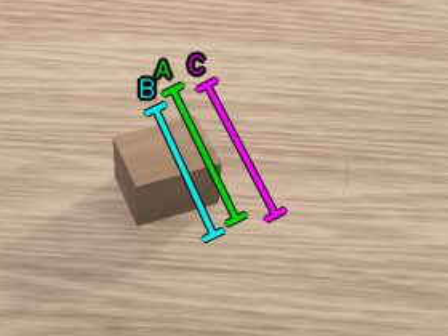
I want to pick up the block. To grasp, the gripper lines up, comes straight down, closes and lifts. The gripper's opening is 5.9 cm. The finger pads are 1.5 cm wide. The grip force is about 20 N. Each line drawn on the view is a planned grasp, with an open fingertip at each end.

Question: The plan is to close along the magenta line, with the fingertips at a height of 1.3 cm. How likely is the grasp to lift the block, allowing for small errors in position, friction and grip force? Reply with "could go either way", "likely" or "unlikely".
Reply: unlikely
